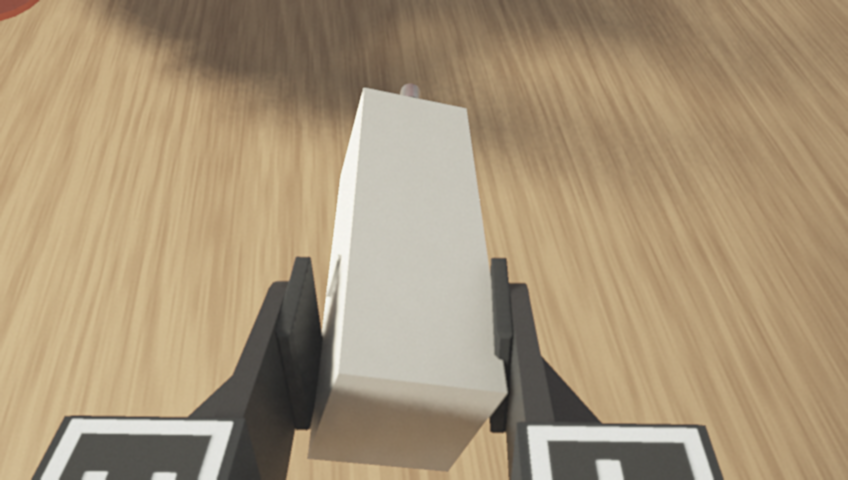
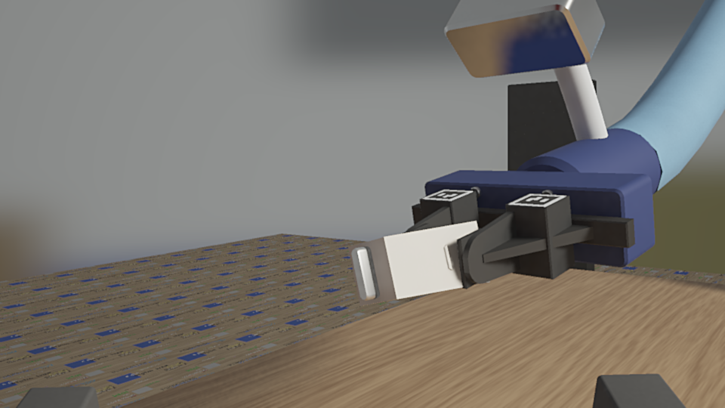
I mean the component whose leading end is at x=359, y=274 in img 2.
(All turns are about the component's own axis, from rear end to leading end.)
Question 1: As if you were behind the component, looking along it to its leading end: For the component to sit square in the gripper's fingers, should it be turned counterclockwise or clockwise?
counterclockwise
